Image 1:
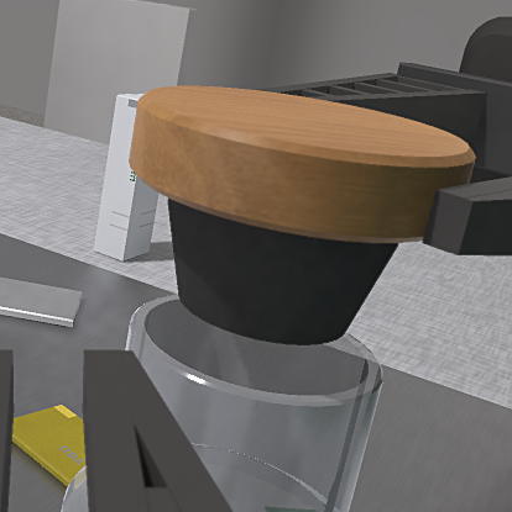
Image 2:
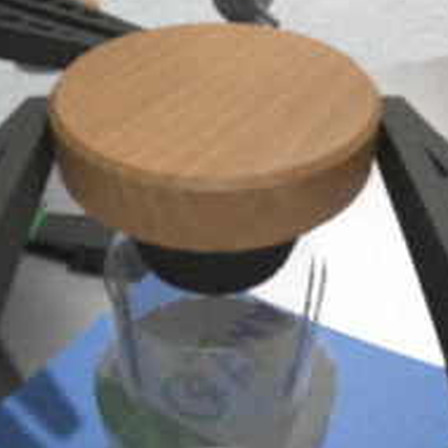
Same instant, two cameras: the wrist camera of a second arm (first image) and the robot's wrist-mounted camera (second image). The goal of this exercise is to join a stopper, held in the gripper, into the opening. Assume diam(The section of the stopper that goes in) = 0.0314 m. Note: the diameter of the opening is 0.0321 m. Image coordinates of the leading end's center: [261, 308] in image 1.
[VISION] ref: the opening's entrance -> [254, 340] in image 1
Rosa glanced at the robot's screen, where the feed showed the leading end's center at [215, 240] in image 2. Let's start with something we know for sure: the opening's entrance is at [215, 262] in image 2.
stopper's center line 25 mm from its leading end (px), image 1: [296, 138]
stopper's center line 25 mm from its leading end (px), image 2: [215, 102]
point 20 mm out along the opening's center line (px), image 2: [215, 164]
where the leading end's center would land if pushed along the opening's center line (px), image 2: [215, 262]
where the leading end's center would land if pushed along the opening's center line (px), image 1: [254, 340]

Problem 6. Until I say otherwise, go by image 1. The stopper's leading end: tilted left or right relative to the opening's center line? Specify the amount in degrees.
0 deg
